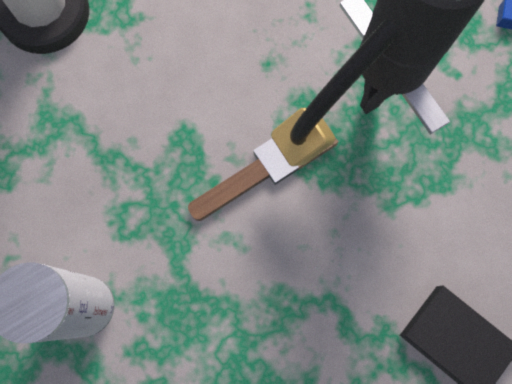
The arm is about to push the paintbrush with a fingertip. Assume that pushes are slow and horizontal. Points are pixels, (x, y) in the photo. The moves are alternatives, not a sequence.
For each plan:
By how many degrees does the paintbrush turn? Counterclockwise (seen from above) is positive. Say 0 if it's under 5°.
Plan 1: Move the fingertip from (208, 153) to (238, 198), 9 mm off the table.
19
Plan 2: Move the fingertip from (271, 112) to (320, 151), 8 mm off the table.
-27
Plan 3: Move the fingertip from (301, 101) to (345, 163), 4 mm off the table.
-37
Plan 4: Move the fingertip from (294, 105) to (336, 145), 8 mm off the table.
-27
